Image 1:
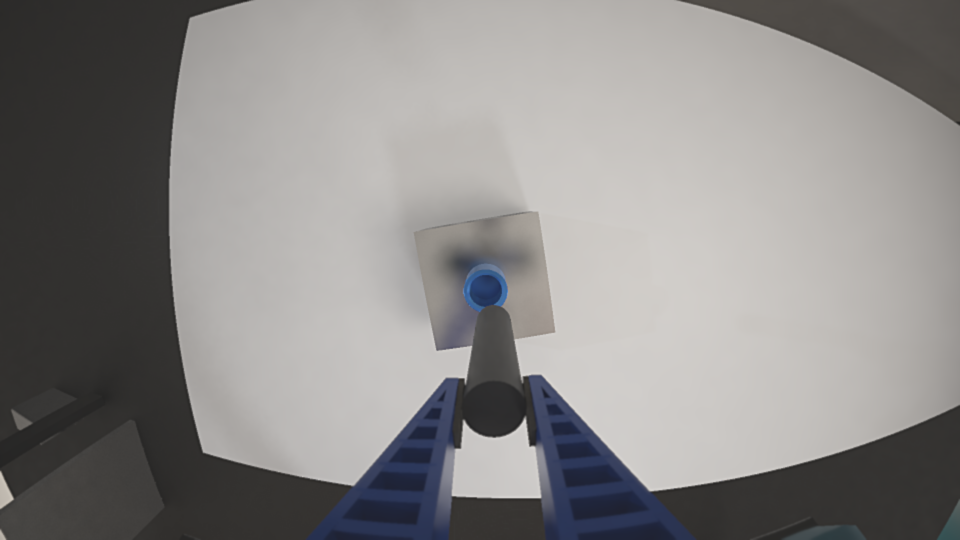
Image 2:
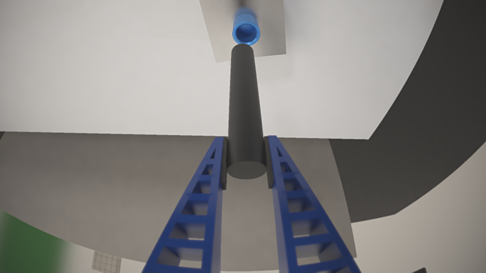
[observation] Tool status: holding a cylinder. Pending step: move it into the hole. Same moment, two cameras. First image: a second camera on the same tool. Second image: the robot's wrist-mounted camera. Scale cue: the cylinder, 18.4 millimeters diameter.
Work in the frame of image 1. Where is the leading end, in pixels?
(493, 321)

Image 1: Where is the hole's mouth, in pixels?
(485, 291)

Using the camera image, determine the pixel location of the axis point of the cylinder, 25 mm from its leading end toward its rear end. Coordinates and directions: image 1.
(493, 334)

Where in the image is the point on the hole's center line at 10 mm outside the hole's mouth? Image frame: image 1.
(485, 294)

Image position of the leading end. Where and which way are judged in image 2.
(242, 53)

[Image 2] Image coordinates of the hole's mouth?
(246, 34)

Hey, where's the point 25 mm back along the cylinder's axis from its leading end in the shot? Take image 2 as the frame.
(243, 69)

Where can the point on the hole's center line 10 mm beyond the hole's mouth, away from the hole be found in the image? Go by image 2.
(246, 37)

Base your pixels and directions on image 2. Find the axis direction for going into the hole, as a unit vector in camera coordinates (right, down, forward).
[-0.01, -0.77, 0.63]

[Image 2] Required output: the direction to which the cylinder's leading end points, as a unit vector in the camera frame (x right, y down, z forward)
[-0.02, -0.79, 0.61]

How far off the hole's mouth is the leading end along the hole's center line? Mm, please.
Hard to tell from this far: roughly 43 to 71 mm. A closer look would settle it.

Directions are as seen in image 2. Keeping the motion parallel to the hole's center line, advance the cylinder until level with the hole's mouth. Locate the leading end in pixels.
(241, 29)

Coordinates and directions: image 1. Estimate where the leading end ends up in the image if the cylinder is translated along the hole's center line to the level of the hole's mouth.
(492, 299)

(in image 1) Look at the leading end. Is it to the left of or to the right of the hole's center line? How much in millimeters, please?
4.6 mm right

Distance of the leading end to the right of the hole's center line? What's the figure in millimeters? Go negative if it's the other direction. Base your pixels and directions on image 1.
4.6

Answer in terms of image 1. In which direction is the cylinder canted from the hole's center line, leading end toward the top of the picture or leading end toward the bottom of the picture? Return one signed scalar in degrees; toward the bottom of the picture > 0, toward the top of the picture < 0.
1.9

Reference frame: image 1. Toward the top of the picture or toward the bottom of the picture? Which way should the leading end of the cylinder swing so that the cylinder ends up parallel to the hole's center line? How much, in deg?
1.9 degrees up

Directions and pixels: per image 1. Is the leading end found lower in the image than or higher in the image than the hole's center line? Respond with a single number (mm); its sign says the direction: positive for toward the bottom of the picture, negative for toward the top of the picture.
5.4

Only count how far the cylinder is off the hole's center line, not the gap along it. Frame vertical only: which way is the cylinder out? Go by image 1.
Toward the bottom
